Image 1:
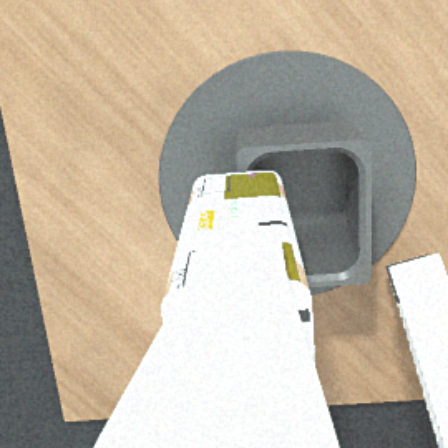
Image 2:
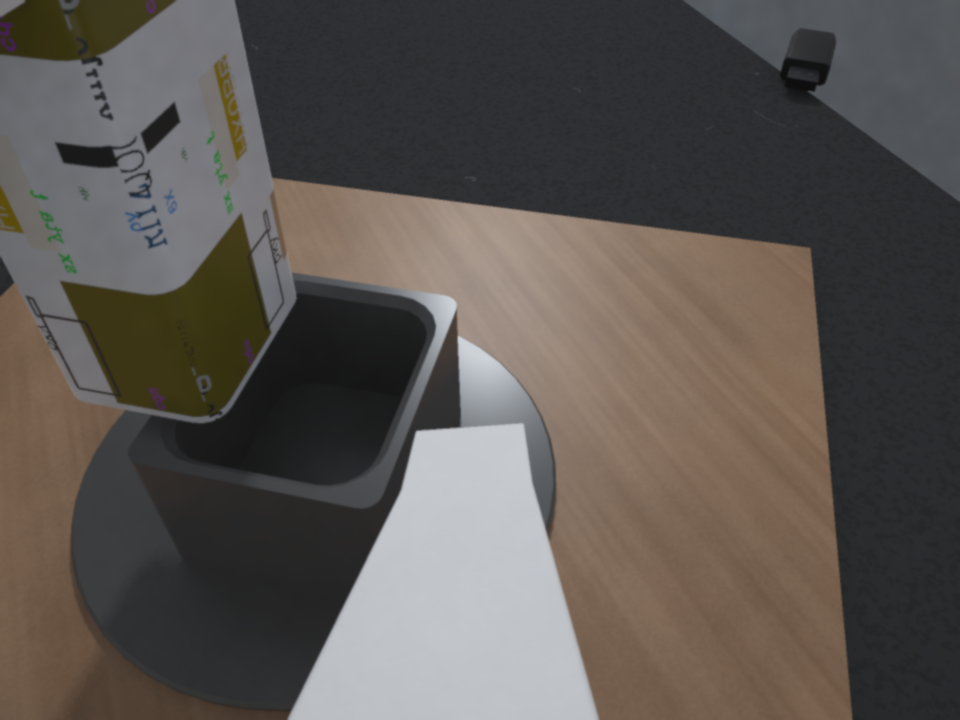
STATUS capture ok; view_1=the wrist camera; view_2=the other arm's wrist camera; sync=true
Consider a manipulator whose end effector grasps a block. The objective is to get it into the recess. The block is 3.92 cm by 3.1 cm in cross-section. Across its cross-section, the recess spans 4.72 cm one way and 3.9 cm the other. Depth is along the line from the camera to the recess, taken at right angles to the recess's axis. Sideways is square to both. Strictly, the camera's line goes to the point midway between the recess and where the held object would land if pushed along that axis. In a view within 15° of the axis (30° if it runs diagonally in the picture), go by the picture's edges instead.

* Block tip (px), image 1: (241, 225)
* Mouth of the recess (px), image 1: (306, 218)
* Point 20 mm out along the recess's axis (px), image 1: (312, 239)
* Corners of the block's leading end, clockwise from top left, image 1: (191, 176), (281, 169), (287, 272), (203, 279)
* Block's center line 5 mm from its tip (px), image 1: (241, 230)
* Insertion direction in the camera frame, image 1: [-0.01, -0.31, 0.95]
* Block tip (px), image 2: (191, 339)
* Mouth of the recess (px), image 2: (306, 371)
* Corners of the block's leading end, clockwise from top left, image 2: (168, 267), (303, 288), (219, 427), (61, 398)
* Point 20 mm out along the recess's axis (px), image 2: (288, 291)
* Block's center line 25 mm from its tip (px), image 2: (154, 234)
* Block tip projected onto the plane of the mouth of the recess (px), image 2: (195, 351)
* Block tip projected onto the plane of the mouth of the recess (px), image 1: (241, 222)
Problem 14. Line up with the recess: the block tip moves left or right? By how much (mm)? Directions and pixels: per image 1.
24 mm right
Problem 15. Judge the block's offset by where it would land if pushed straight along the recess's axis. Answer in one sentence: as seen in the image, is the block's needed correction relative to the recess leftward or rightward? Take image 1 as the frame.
Its needed correction is rightward.
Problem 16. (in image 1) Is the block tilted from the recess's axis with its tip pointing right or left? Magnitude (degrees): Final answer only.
1° left
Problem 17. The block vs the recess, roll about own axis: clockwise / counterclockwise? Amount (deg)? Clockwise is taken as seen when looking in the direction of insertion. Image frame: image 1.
1° counterclockwise
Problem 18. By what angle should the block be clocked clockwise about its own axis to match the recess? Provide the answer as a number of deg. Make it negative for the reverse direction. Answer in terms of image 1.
1
